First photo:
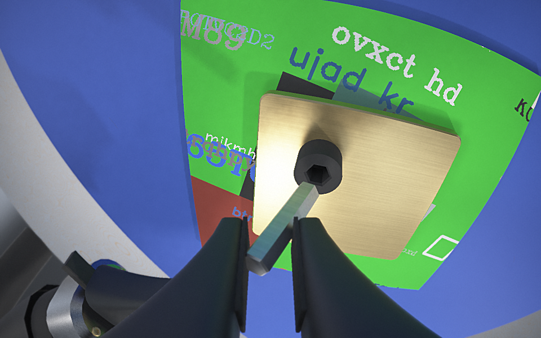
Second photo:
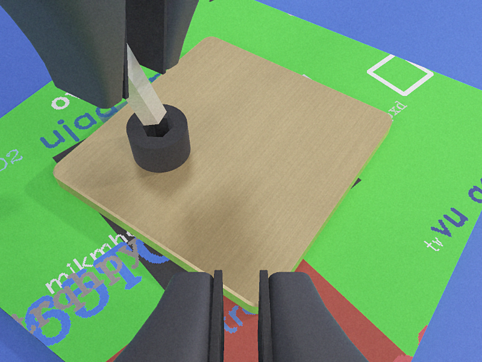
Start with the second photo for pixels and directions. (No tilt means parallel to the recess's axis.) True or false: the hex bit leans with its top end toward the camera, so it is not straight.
True
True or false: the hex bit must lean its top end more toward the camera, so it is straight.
False
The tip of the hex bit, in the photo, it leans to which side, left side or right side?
right
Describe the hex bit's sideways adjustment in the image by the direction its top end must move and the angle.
Right, 12°
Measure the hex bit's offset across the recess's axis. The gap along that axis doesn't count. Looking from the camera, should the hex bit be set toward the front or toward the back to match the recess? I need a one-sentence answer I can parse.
It should be set toward the back.
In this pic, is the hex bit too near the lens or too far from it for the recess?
Too near
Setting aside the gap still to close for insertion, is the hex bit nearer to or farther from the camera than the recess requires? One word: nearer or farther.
nearer
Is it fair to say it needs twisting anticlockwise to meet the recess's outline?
No
